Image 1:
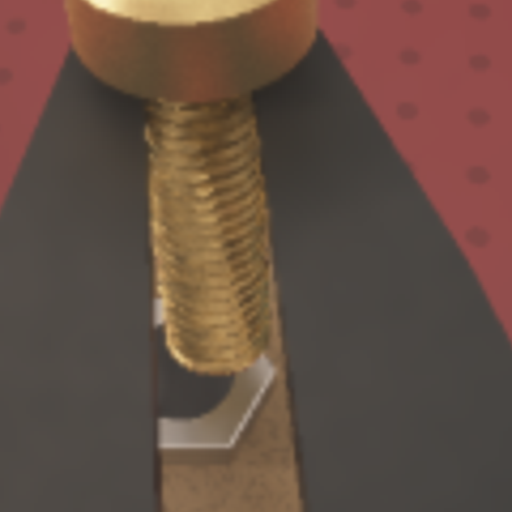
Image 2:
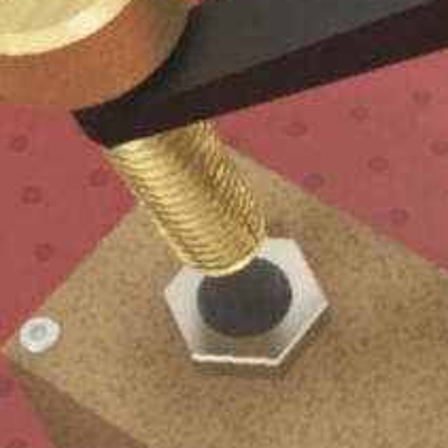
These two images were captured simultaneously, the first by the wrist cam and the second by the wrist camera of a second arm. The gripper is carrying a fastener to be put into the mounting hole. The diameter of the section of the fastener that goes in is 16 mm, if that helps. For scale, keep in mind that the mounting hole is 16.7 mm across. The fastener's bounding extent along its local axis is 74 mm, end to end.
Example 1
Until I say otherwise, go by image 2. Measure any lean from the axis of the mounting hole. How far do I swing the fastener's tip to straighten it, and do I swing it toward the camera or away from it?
3°, toward the camera
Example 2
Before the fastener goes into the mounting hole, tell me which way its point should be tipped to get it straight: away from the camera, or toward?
Toward
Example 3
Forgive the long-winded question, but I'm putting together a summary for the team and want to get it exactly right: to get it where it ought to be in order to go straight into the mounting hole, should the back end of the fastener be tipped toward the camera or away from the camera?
Away
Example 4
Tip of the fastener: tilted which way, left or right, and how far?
10° to the right
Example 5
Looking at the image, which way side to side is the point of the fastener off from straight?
Right
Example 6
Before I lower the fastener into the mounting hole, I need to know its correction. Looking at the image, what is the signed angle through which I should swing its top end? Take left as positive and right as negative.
-10°
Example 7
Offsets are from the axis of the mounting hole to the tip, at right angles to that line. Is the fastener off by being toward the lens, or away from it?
Away from the lens, 5.9 mm.
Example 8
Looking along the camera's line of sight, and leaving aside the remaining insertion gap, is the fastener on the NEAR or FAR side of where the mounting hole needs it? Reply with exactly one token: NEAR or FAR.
FAR
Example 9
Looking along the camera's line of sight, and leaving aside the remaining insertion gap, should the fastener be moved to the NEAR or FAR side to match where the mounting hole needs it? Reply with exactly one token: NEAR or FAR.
NEAR
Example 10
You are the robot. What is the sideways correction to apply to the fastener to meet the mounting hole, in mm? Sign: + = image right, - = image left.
+1.3 mm
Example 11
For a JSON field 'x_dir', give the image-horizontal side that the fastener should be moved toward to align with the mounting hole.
right
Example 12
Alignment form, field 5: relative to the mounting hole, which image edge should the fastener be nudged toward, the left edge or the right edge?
Right edge
